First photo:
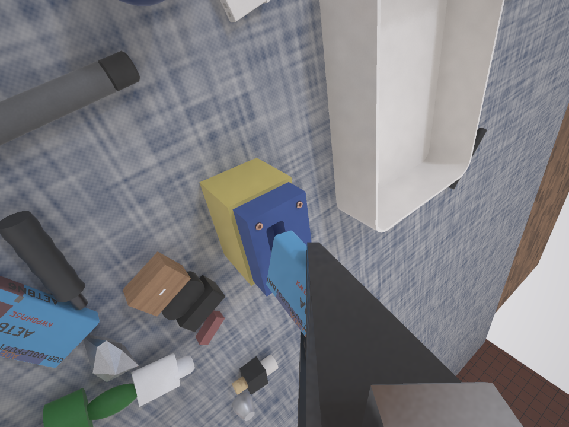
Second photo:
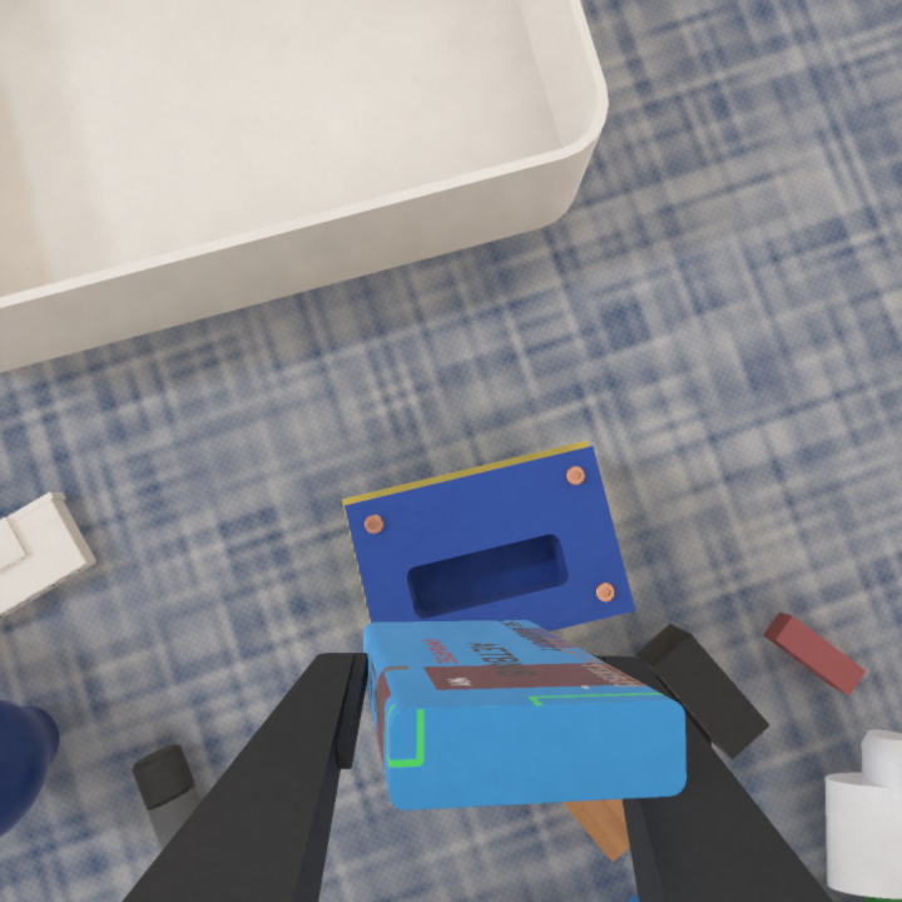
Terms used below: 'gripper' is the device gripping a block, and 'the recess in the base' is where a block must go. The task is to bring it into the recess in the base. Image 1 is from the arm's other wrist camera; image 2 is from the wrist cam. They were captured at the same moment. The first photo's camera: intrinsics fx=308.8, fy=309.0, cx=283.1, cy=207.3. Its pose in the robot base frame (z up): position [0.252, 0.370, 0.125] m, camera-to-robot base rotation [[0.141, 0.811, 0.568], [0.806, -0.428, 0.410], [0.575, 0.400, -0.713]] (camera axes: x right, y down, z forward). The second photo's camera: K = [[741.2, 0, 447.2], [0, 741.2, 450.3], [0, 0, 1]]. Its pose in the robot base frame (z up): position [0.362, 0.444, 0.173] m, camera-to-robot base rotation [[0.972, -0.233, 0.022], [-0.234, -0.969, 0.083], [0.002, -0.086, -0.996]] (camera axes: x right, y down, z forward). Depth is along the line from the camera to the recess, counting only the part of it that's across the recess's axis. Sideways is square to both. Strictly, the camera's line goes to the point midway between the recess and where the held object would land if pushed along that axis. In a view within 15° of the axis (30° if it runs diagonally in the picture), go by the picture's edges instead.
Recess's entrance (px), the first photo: x=279, y=248
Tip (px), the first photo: x=278, y=259
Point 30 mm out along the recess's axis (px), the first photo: x=314, y=278
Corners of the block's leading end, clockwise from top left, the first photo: x=274, y=235, x=293, y=229, x=282, y=279, x=265, y=286
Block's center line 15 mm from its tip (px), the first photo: x=296, y=280
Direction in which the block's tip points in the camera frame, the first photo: [-0.56, -0.53, 0.64]
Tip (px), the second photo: x=450, y=648
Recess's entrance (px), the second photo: x=487, y=576
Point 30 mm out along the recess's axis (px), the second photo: x=497, y=590
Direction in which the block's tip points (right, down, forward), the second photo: [-0.16, 0.08, 0.98]
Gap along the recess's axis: 17 mm
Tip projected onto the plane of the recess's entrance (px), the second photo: x=450, y=634
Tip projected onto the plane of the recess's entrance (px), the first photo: x=260, y=242
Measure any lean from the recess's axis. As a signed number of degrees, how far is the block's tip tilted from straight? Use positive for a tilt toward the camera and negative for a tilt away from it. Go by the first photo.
+7°
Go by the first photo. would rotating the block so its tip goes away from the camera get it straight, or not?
yes
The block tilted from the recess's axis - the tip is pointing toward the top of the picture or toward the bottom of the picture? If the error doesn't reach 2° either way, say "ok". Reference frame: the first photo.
Up
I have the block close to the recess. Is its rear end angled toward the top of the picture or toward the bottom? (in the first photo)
Bottom
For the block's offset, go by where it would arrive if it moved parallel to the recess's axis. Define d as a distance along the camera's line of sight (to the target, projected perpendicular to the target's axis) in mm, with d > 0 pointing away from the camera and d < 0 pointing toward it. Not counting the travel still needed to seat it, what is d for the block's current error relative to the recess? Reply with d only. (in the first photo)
-14
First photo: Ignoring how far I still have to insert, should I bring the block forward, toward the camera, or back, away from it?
I should bring it back.
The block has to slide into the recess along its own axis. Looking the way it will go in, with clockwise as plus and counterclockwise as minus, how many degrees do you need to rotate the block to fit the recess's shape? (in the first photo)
-14°
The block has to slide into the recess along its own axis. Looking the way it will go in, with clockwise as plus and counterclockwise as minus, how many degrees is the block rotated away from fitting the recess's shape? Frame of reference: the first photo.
+14°
